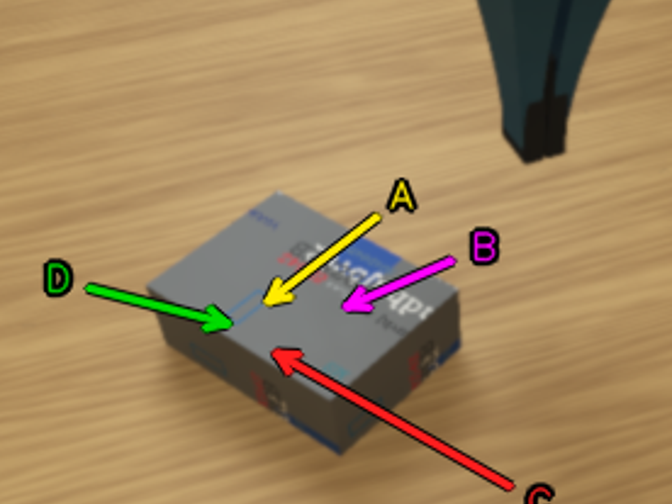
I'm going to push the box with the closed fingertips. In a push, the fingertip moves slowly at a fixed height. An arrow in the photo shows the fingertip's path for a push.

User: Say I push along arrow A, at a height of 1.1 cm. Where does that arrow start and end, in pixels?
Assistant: From (376, 217) to (268, 301)

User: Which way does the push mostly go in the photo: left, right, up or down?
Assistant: left

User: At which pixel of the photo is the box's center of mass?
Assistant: (307, 317)

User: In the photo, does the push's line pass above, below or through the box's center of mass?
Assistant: Above it

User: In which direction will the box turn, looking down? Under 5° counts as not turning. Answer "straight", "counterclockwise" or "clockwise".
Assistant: counterclockwise
